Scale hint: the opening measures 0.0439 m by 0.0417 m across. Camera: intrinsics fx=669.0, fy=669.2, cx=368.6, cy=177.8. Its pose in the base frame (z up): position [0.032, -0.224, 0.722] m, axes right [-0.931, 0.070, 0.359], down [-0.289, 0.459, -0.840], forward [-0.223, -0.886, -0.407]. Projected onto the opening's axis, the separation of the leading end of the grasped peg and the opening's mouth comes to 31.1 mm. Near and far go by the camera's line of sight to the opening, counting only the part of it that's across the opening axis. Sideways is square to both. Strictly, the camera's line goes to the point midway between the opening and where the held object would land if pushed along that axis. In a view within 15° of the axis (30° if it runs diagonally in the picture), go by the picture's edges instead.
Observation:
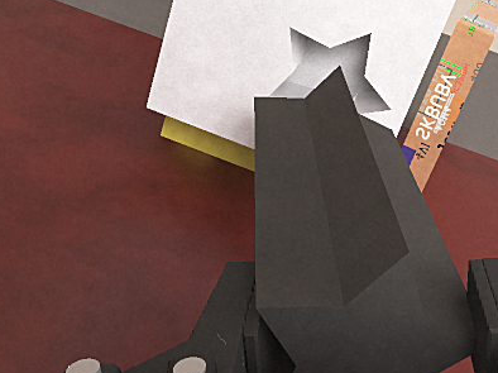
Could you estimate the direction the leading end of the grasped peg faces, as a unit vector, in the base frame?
[0.08, -1.00, -0.03]
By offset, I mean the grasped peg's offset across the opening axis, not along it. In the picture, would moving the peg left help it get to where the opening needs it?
Yes
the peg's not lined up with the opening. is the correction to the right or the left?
to the left
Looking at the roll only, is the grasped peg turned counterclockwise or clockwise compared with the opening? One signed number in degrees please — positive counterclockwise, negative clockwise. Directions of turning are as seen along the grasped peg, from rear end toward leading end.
21
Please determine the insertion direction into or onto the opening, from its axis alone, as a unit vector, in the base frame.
[-0.17, -0.99, 0.00]
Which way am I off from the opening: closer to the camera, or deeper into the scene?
Deeper into the scene.
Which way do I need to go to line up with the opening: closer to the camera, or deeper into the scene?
Closer to the camera.
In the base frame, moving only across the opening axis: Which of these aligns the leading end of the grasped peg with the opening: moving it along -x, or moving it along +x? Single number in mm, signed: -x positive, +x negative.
-3
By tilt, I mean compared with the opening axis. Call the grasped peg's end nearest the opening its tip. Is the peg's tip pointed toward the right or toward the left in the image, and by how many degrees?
Toward the left, 14°
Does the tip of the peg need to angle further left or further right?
Further right
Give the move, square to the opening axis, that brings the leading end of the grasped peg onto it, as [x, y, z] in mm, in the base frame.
[3.4, -0.6, 5.5]
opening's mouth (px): [328, 84]
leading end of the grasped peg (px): [318, 134]
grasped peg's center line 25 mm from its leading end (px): [326, 171]
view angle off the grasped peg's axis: 24°
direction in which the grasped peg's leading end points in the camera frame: [-0.15, -0.46, 0.88]
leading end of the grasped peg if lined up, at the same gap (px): [314, 113]
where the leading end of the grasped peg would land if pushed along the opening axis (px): [332, 103]
